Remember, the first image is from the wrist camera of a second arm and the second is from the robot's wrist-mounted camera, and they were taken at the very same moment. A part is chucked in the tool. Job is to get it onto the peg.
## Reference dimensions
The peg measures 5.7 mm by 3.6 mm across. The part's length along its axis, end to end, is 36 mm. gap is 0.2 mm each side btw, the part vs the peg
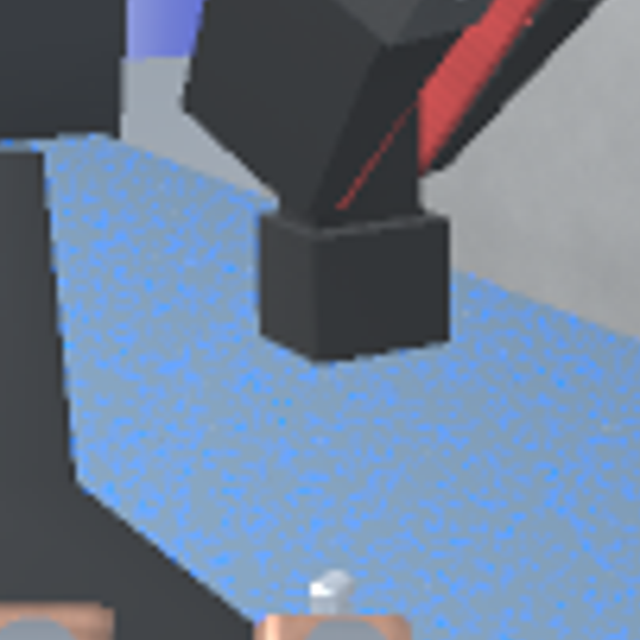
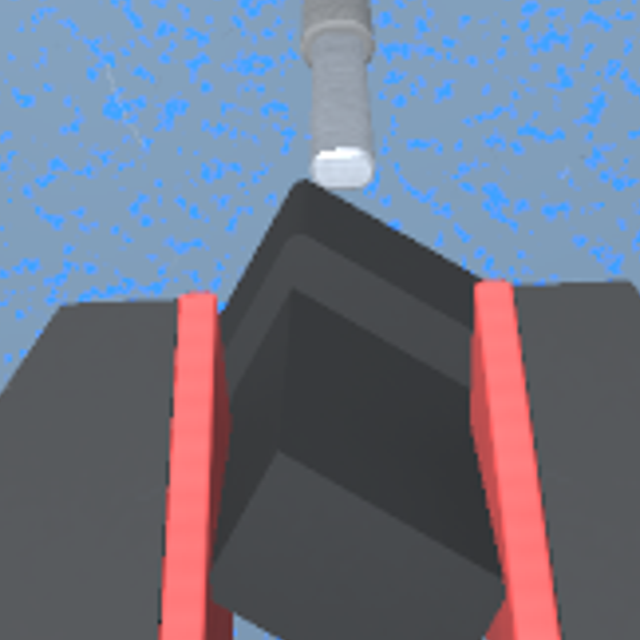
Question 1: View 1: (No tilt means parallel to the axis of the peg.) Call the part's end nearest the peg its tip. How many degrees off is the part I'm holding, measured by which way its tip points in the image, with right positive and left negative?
5.7°
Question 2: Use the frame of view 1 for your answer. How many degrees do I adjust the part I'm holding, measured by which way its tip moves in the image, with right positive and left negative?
-5.7°
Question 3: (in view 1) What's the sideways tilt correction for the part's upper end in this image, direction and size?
Right, 5.7°
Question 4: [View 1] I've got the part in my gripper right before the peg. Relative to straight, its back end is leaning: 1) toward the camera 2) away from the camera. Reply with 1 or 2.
2
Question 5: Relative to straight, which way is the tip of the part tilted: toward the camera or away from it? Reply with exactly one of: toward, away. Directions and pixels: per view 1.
toward
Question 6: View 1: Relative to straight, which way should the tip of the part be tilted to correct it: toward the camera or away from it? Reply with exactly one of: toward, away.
away
